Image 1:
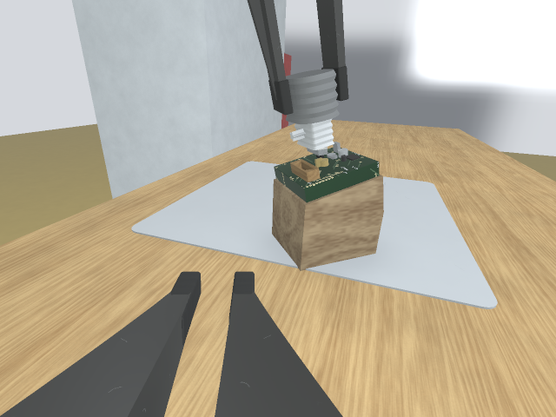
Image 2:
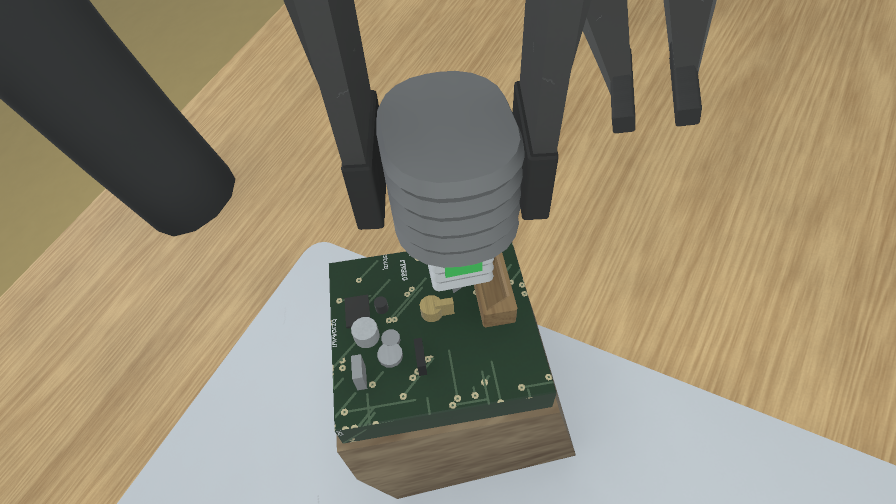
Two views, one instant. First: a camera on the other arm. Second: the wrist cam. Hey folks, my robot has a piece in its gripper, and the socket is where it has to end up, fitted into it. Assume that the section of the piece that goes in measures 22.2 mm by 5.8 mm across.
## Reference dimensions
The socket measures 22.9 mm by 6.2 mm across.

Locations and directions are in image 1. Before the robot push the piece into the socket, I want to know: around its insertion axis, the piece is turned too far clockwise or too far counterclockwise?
Too far counterclockwise

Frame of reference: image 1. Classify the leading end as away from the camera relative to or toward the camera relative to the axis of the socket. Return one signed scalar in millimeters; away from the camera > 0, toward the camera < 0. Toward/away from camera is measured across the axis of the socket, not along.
3.4

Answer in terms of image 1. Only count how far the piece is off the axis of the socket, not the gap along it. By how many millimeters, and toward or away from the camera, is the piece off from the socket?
3.4 mm away from the camera.

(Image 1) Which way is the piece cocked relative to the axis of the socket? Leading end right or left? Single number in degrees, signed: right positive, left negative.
-0.2

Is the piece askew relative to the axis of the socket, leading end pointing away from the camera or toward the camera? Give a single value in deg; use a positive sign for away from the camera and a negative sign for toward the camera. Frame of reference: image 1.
0.5

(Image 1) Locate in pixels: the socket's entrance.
(303, 165)

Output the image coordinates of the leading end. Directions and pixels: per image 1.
(316, 152)

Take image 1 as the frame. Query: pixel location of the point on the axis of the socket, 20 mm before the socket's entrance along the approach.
(299, 139)

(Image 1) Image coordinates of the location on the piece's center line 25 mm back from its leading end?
(311, 117)

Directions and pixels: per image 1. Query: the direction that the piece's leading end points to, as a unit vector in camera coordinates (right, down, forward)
[0.18, 0.86, 0.48]

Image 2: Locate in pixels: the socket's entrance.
(491, 273)

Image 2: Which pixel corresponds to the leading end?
(455, 262)

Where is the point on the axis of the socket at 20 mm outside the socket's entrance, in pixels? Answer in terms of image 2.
(492, 234)

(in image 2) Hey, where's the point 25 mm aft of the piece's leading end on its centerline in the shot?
(452, 206)

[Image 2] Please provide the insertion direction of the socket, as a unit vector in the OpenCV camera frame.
[0.04, 0.59, 0.81]

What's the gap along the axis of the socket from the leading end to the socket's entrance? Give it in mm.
7.3 mm

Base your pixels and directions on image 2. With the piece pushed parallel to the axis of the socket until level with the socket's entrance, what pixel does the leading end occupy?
(456, 275)

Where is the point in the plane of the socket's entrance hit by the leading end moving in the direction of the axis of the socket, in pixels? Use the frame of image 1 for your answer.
(317, 161)
